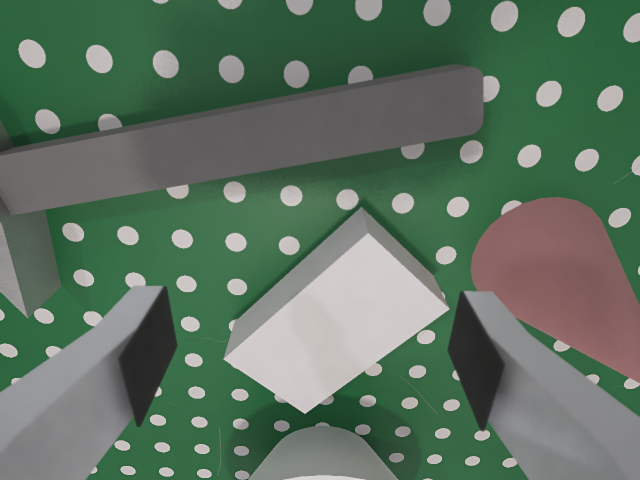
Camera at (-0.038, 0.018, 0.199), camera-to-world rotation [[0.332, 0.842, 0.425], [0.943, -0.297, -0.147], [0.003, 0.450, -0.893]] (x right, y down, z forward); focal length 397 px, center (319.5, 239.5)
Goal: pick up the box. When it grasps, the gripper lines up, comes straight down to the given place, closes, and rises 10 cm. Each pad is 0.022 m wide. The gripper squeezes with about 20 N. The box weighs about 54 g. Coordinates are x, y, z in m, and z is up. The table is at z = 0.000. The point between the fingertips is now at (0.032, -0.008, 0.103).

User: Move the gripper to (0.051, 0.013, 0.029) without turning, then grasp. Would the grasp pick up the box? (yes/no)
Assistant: no
